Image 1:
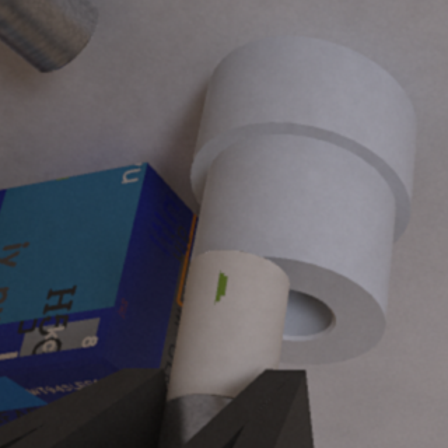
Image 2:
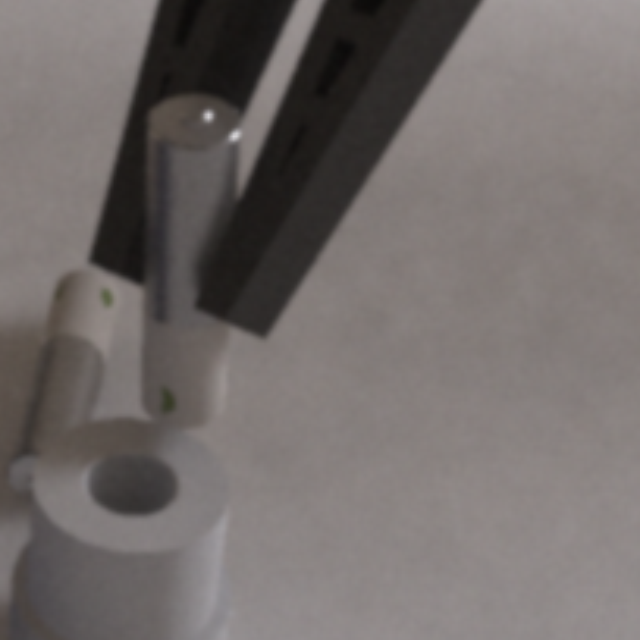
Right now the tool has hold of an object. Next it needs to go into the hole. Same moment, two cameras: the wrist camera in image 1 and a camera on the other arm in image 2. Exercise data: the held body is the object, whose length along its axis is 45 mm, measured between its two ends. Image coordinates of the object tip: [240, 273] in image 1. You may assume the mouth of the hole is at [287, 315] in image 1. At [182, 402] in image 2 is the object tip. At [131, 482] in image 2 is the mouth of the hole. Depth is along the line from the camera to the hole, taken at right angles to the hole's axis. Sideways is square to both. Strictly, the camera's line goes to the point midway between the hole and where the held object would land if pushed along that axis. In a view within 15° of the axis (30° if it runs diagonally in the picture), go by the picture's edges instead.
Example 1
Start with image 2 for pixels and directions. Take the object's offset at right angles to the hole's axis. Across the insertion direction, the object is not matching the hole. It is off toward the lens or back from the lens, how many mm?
Back from the lens, 12.4 mm.
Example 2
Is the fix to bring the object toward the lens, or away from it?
Toward the lens, 12.4 mm.
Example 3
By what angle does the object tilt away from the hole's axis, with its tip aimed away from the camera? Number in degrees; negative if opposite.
3
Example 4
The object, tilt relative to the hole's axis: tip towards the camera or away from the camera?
Away
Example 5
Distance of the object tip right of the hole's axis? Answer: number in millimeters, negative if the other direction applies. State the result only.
5.2
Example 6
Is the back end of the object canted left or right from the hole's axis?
Left
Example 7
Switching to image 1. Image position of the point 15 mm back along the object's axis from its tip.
[221, 397]
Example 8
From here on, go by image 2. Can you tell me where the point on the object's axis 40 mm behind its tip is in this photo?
[193, 148]
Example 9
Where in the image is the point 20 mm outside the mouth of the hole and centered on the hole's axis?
[143, 357]
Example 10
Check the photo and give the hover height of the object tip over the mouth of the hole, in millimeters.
3.2 mm
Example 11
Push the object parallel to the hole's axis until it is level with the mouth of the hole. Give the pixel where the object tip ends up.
[180, 421]
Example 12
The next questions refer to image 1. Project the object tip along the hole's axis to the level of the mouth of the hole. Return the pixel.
[244, 249]
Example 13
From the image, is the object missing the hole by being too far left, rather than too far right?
Yes
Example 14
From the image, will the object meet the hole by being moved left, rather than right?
No
